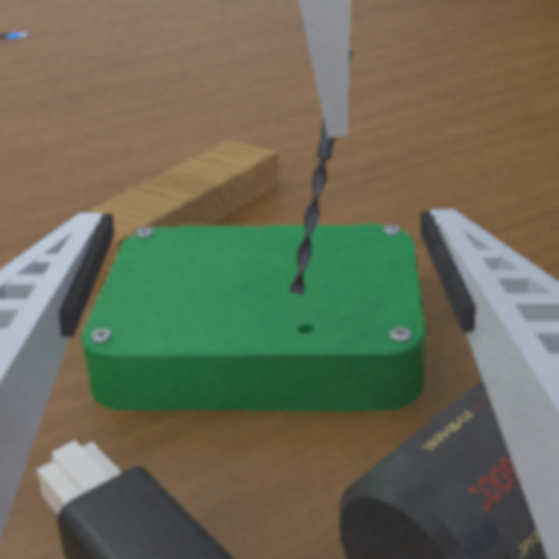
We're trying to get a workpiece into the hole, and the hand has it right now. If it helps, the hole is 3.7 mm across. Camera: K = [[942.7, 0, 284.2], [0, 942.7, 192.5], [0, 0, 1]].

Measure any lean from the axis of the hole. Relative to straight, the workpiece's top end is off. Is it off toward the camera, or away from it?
away
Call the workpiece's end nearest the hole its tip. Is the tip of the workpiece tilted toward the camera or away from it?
toward
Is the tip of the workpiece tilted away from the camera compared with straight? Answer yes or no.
no
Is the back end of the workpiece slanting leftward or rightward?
It slants rightward.
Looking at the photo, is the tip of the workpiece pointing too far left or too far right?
It's pointing too far left.
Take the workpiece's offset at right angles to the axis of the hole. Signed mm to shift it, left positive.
-1.7 mm
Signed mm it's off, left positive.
1.7 mm
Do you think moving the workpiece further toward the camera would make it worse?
Yes
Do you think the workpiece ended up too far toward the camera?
Yes
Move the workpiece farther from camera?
Yes
